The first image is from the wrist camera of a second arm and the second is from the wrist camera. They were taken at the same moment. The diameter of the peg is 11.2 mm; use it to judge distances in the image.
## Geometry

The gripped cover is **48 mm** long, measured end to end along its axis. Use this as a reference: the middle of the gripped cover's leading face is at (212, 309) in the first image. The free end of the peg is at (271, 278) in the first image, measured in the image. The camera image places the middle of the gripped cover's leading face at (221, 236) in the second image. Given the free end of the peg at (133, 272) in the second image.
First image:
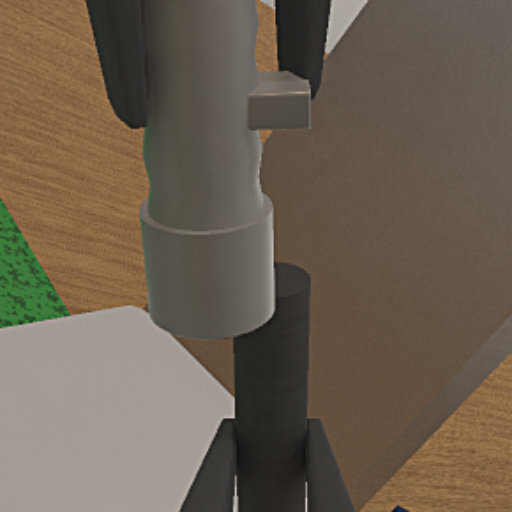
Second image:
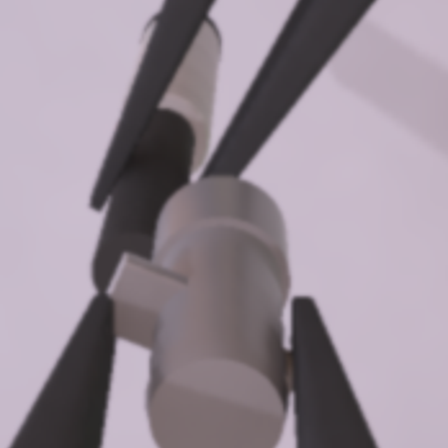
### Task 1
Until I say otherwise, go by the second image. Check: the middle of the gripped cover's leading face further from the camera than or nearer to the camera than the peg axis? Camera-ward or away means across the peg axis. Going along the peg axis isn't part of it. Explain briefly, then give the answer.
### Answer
The second image: leading end at (221, 236), peg at (133, 272)
The first image: leading end at (212, 309), peg at (271, 278)
Let g be the gap along the axis, d the offset away from the second image's camera, and s the offset to the right in the second image
s ≈ 10.5 mm
In the second image it looks -6.8 mm out along the axis: 0.39 g + 0.92 d - 0.06 s = -6.8
In the first image it looks -4.1 mm out along the axis: 0.89 g + 0.43 d - 0.14 s = -4.1
Solving: g = 0.4 mm, d = -6.9 mm
Answer: nearer
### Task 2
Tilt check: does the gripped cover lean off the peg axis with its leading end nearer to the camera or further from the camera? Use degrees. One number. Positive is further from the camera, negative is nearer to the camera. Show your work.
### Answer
If it were straight, the gripped cover would be seen about 21° from end-on
It's seen about 22° from end-on
Its rear end leans 22 - 21 = 1° further from the camera, so its leading end points nearer to the camera
Answer: -1
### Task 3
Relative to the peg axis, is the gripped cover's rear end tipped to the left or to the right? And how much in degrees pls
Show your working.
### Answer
Leading end at (221, 236)
30 mm back along its center line: (218, 340)
If it were straight, that would be at (214, 336)
The difference has a component of 5.3 px to the right
At about 9.15 px/mm, that's 5.3 / 9.15 = 0.6 mm
Its rear end leans asin(0.6 / 30) = 1° that way, so its leading end points to the left
Answer: right, 1 deg
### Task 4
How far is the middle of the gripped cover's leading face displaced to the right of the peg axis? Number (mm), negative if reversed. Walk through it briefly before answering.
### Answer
Leading end at (221, 236), peg at (133, 272)
Gap along the axis ≈ 0.3 mm
Pushed straight on, it lands at (221, 235)
Its miss has a component of 81.5 px to the right
Scale that way ≈ 7.78 px/mm
Offset = 81.5 / 7.78 = 10.5 mm
Answer: 10.5
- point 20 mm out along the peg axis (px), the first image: (271, 140)
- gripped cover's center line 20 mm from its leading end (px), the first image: (203, 164)
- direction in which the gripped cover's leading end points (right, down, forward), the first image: [0.01, 0.83, 0.56]
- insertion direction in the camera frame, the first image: [-0.01, 0.82, 0.57]
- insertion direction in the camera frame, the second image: [0.04, -0.40, 0.91]
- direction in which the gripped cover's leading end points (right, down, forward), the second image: [0.03, -0.42, 0.91]
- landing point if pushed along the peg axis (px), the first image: (212, 312)
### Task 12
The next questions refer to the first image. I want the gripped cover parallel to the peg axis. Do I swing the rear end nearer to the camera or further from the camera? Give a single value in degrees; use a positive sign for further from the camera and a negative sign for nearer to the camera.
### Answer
0
